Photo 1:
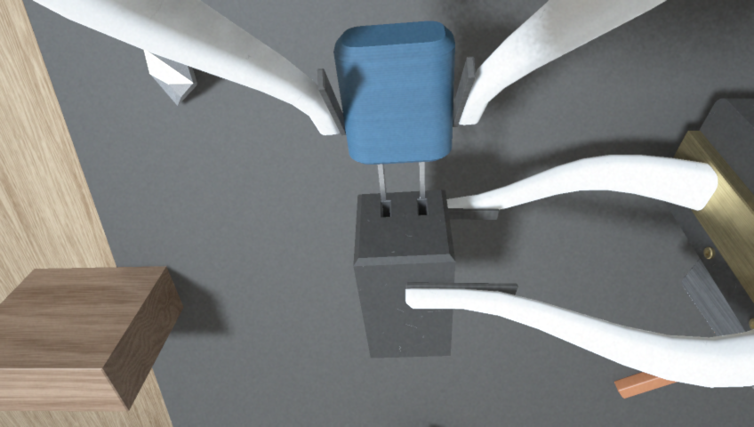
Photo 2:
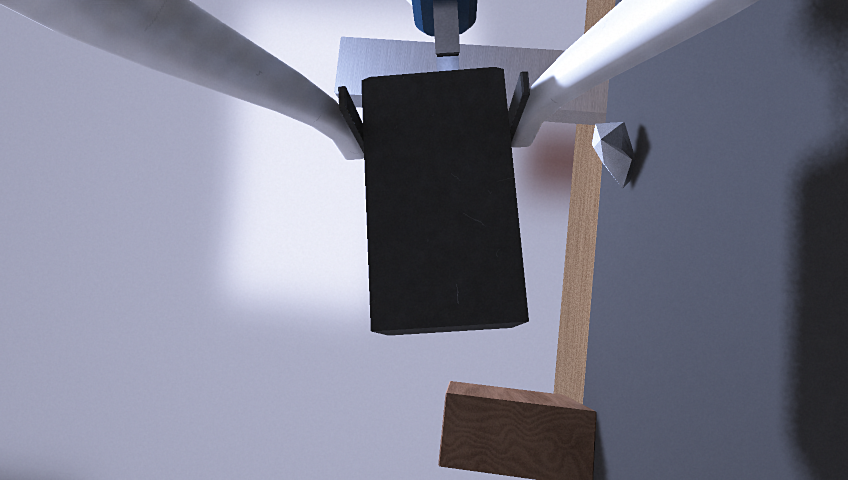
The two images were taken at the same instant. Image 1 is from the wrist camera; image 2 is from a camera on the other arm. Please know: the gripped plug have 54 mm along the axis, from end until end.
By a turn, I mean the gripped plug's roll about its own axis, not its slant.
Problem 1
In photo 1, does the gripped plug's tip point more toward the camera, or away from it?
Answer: Away
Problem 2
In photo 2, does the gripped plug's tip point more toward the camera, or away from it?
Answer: Toward
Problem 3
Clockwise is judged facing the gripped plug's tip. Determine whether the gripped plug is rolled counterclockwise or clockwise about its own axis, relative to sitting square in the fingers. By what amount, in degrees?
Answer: Counterclockwise, 1°
